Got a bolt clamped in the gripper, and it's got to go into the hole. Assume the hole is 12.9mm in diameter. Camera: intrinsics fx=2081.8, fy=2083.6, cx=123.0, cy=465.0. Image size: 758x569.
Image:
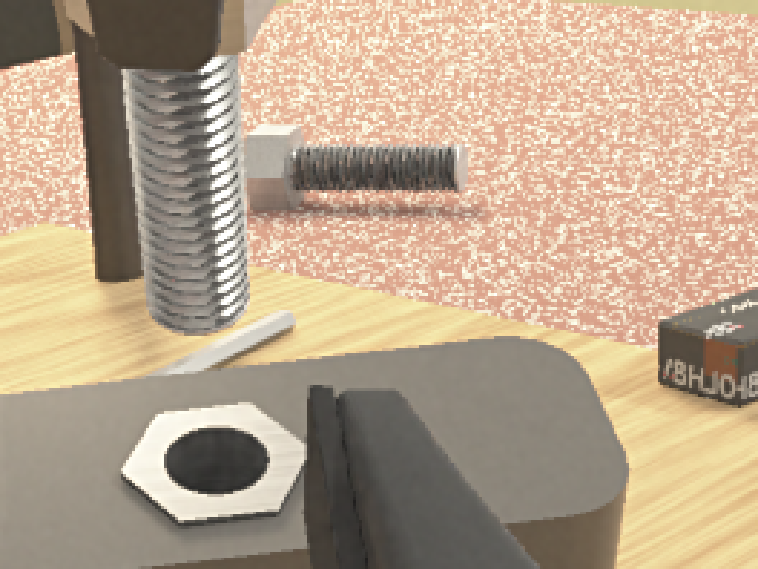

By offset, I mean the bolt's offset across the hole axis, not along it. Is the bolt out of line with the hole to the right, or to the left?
left
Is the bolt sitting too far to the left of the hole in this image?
Yes
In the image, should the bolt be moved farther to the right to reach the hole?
Yes
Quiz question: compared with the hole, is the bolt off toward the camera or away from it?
Toward it
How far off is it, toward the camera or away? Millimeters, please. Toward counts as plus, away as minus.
+2.7 mm
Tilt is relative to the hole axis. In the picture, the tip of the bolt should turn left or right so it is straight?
left
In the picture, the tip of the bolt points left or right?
right
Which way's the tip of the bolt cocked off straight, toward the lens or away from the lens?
Away
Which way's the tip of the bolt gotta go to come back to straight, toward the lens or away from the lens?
Toward
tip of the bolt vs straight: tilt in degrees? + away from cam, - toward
+9°
